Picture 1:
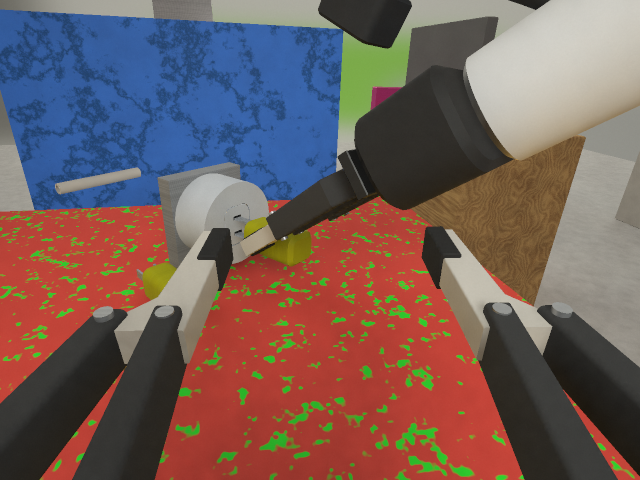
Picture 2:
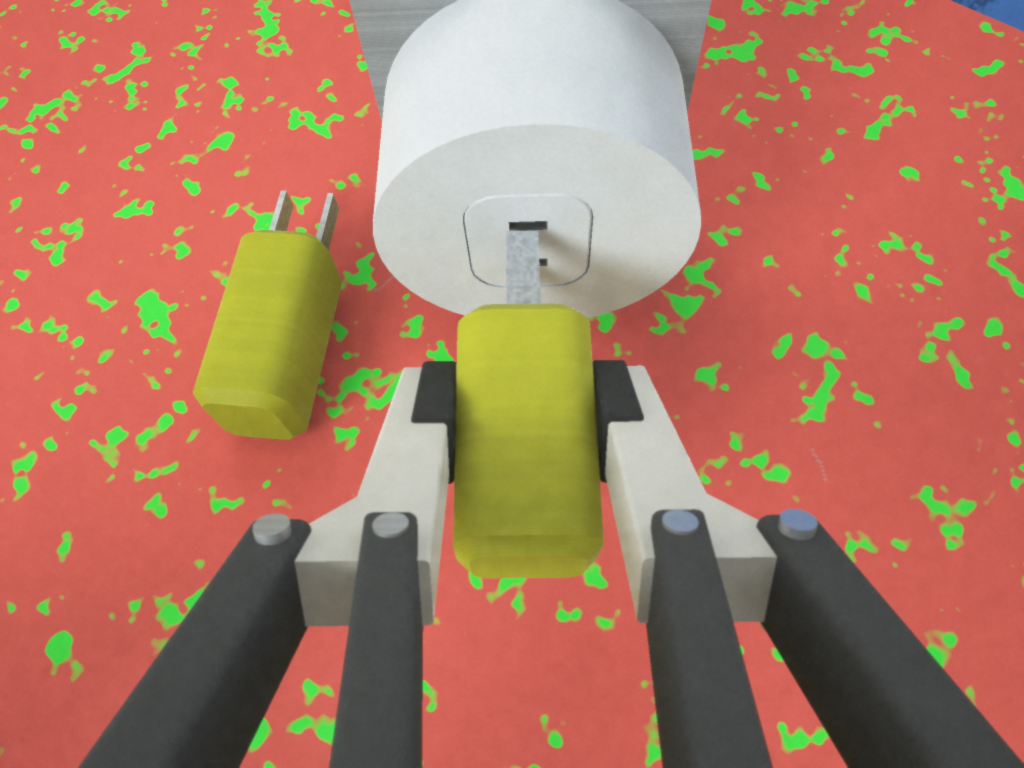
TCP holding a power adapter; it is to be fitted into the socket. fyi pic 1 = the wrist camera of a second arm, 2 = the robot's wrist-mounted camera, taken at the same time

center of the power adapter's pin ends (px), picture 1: x=237, y=225
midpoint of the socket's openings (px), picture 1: x=237, y=224
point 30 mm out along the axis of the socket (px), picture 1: x=265, y=235
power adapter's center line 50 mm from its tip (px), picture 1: x=286, y=243
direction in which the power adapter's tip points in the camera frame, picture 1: [-0.80, -0.27, 0.53]
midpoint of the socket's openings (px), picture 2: x=528, y=244
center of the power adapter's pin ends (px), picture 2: x=521, y=250
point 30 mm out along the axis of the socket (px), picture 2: x=530, y=375
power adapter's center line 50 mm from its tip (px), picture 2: x=526, y=483
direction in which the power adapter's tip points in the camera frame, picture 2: [-0.01, -0.90, 0.43]
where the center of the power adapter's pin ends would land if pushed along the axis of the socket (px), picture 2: x=521, y=245
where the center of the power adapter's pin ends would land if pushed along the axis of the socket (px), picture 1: x=236, y=225
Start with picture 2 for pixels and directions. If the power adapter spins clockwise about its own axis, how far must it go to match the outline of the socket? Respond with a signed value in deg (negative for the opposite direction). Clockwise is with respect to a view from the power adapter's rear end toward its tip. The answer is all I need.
-3
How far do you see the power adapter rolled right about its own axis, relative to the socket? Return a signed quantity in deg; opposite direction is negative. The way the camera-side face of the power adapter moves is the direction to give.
3
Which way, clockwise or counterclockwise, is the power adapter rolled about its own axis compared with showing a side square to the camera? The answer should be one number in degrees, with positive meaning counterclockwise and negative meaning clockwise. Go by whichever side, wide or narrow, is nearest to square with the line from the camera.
-2
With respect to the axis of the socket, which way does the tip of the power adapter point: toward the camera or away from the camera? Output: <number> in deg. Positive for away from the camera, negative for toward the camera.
0
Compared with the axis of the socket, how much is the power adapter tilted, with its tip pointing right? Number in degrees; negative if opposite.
-1
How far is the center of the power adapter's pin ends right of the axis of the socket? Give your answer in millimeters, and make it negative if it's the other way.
-1.5
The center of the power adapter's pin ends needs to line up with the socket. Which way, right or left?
right
